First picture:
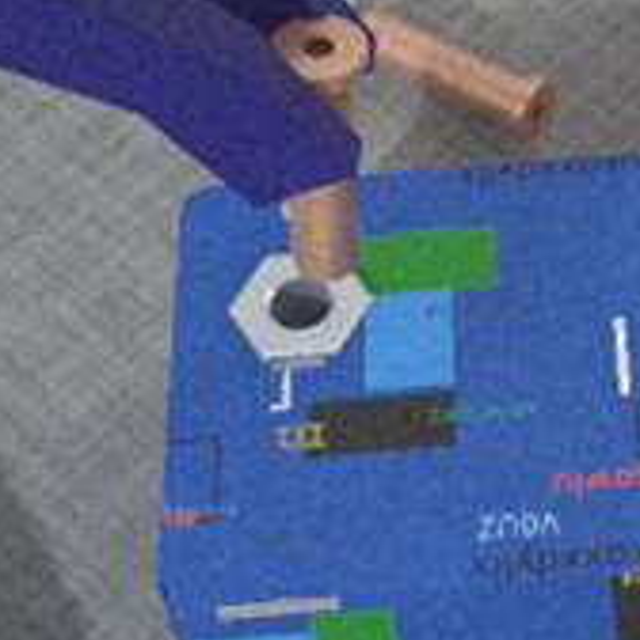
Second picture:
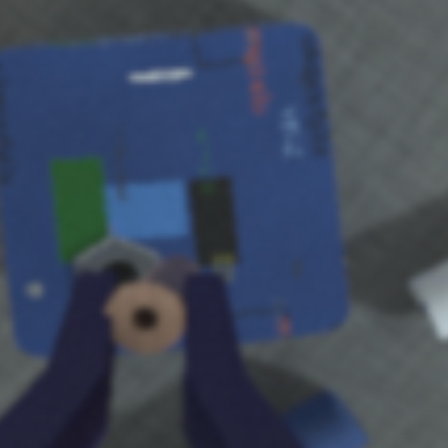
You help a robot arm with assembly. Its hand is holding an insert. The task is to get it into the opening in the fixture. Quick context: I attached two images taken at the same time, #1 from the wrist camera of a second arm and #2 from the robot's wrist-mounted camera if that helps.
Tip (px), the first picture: [326, 258]
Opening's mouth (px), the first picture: [300, 301]
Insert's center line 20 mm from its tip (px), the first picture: [321, 123]
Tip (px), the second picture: [177, 276]
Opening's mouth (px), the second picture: [118, 280]
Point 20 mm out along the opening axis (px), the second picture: [110, 313]
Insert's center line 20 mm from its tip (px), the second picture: [157, 302]
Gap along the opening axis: 21.8 mm
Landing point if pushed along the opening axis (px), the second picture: [178, 244]
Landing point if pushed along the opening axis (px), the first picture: [351, 372]

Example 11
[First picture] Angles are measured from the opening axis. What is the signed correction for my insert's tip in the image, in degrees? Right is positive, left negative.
7°

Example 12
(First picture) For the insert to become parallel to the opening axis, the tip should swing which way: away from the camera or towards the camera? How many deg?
5° away

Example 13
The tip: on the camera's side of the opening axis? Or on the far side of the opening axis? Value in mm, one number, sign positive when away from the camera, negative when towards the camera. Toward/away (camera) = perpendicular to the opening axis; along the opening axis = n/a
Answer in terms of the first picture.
-11.6
